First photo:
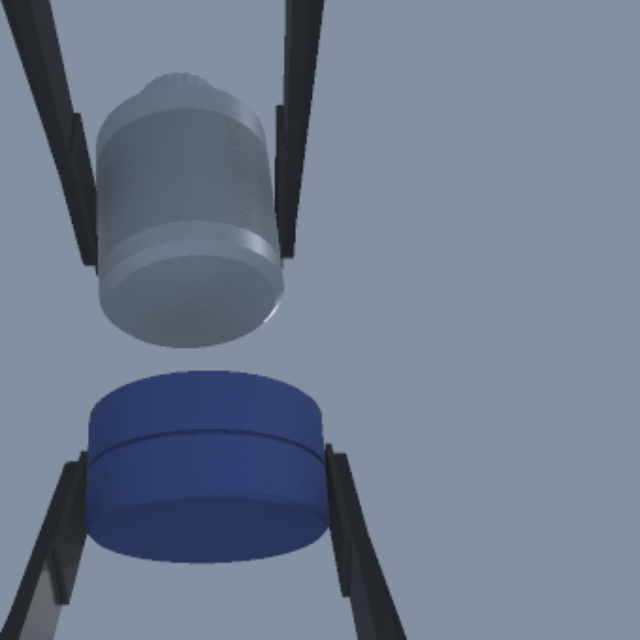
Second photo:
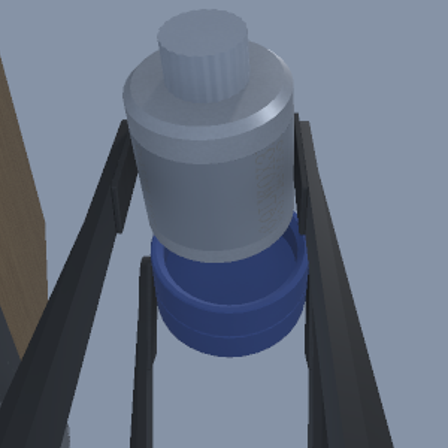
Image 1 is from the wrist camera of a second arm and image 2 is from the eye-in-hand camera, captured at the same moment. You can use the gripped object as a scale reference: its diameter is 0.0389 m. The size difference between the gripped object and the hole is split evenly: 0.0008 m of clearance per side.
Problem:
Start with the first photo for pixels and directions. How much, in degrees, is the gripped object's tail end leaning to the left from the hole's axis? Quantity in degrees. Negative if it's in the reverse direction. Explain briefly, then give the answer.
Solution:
Leading end at [192, 305]
50 mm back along its center line: [179, 123]
If it were straight, that would be at [191, 120]
The difference has a component of 11.7 px to the left
At about 4.31 px/mm, that's 11.7 / 4.31 = 2.7 mm
Its tail end leans asin(2.7 / 50) = 3° that way, so its leading end points to the right
Answer: 3

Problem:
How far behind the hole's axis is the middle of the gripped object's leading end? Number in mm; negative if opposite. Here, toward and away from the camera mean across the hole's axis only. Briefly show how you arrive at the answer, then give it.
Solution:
The first photo: leading end at [192, 305], hole at [206, 422]
The second photo: leading end at [221, 209], hole at [230, 243]
Let g be the gap along the axis, d the offset away from the first photo's camera, and s the offset to the right in the first photo
s ≈ -2.4 mm
In the first photo it looks 24.5 mm out along the axis: 0.91 g - 0.4 d = 24.5
In the second photo it looks 8.9 mm out along the axis: 0.63 g + 0.78 d + 0.02 s = 8.9
Solving: g = 23.6 mm, d = -7.6 mm
Answer: -7.6

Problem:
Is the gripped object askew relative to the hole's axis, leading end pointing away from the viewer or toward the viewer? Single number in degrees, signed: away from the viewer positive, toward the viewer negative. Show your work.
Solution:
Leading end at [192, 305]
50 mm back along its center line: [179, 123]
If it were straight, that would be at [191, 120]
The difference has a component of 3.2 px away from the viewer
At about 3.2 px/mm, that's 3.2 / 3.2 = 1.0 mm
Its tail end leans asin(1.0 / 50) = 1° that way, so its leading end points toward the viewer
Answer: -1
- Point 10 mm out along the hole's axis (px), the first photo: [205, 379]
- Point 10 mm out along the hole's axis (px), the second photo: [230, 221]
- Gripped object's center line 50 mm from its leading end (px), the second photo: [204, 53]
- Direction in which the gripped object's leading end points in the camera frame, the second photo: [0.04, 0.77, 0.63]
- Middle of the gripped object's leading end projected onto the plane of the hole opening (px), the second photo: [223, 264]
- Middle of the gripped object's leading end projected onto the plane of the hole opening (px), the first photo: [193, 407]

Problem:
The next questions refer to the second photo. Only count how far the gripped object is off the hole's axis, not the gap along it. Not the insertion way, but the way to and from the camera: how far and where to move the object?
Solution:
7.6 mm farther from the camera

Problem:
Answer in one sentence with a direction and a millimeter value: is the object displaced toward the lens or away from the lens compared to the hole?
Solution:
It is displaced 7.6 mm toward the lens.
